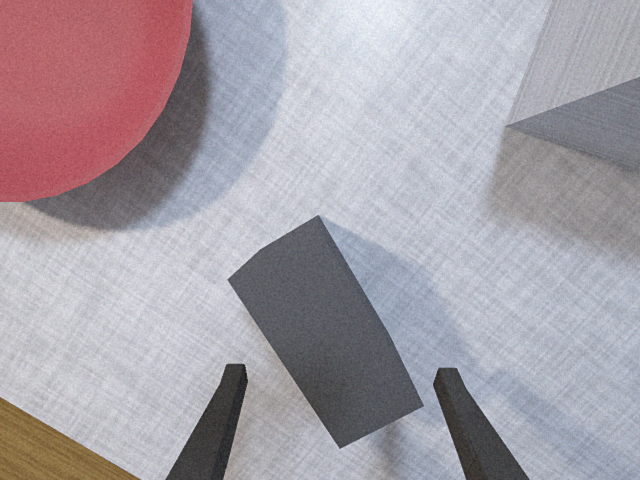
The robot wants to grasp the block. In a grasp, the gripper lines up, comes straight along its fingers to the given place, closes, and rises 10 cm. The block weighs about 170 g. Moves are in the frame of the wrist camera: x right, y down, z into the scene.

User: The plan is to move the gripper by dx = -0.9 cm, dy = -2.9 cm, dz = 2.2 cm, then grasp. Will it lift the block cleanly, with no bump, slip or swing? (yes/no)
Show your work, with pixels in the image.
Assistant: Open fingertips: (241, 297) and (400, 300)
Their height above the table: 2.0 cm
Way in: clear.
The fingers overlap it by 4.3 cm from their tips.
Width at the pads: 5.6 cm
Once gripped, the pads press on it about 10° from head-on.
Weight: about 170 g
Center of mass: (327, 313)
The pads can hold that.
Answer: yes
